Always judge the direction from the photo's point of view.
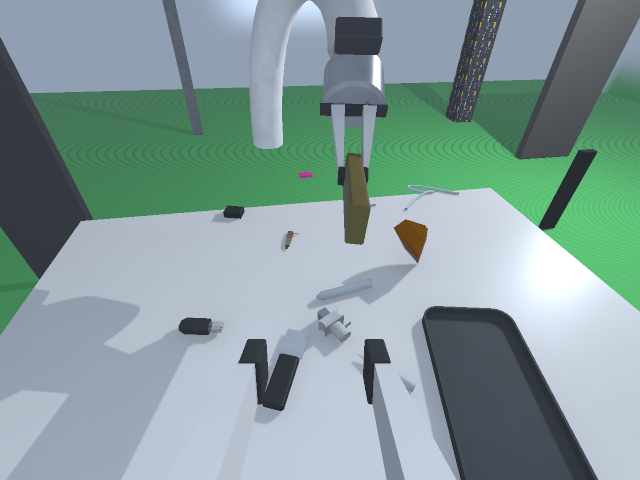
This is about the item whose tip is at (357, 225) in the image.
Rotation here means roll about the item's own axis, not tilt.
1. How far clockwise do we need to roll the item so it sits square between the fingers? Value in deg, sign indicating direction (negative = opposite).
-4
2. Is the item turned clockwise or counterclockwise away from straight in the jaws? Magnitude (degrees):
Clockwise, 4°
